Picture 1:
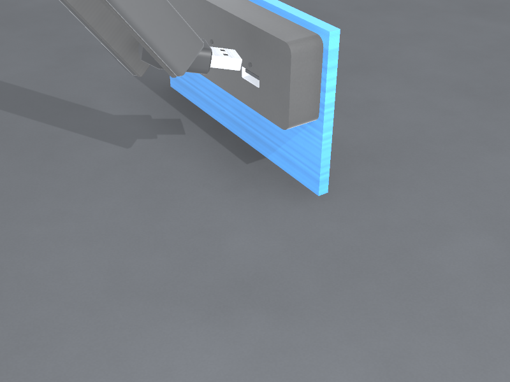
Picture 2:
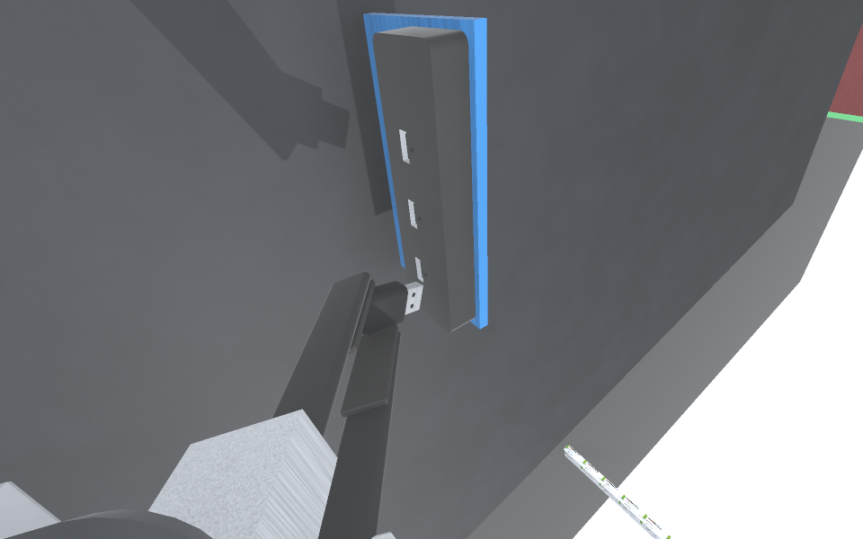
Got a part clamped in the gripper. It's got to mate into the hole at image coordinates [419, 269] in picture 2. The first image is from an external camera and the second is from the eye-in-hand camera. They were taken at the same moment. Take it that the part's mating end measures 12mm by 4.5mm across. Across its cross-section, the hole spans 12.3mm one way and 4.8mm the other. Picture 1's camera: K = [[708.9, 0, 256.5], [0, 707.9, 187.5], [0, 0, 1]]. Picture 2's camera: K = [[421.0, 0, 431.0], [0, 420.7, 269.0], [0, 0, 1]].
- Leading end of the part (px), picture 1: [237, 60]
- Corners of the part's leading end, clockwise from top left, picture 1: [235, 49], [242, 59], [240, 71], [233, 60]
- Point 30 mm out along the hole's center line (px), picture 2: [361, 297]
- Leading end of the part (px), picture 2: [417, 295]
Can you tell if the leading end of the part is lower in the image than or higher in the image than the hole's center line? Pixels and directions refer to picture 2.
Lower
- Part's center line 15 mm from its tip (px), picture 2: [393, 303]
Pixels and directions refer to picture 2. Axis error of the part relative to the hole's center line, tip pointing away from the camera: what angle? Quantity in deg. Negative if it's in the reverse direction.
23
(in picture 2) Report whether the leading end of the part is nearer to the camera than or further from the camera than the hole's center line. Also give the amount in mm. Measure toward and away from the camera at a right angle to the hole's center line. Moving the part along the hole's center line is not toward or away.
5 mm nearer
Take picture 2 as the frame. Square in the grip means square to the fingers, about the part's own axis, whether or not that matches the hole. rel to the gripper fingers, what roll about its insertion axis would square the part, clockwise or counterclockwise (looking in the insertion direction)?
counterclockwise
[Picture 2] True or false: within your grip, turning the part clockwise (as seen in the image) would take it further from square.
True
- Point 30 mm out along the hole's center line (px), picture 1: [183, 95]
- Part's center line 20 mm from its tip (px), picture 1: [185, 53]
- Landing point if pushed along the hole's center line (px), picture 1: [256, 55]
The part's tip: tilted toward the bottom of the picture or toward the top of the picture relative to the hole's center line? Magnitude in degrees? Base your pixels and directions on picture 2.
7° down
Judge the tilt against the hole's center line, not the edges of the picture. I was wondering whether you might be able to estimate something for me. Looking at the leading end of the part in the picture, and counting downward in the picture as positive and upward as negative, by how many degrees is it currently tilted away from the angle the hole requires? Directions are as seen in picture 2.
+7°
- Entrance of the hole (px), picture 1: [250, 77]
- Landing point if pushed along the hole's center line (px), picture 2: [433, 287]
